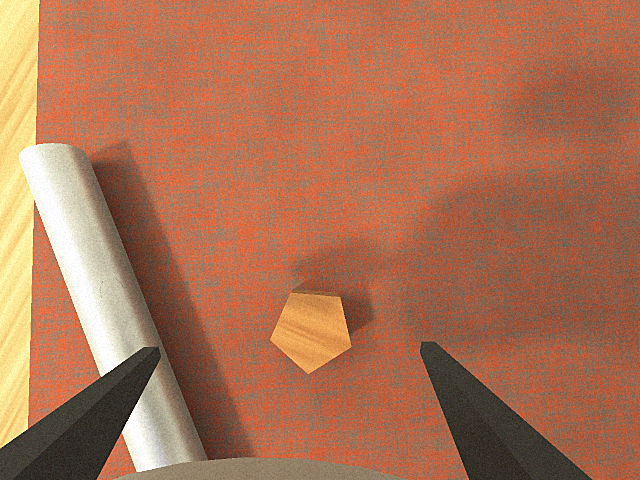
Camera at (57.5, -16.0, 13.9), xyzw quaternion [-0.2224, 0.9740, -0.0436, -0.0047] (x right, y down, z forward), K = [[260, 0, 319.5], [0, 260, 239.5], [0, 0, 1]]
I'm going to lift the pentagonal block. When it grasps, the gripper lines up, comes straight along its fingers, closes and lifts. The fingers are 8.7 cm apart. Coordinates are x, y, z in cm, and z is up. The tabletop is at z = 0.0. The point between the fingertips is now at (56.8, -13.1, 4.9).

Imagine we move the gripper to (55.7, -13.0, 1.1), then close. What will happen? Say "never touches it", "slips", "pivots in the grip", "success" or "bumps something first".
success

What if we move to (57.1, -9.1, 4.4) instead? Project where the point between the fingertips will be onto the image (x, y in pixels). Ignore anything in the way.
(235, 448)

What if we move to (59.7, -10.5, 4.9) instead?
(177, 385)

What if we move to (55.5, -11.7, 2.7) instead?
(310, 377)

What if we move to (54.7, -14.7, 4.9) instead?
(369, 331)

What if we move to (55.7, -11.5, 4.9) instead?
(300, 409)

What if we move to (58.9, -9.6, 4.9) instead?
(185, 422)

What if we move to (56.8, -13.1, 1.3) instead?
(297, 323)
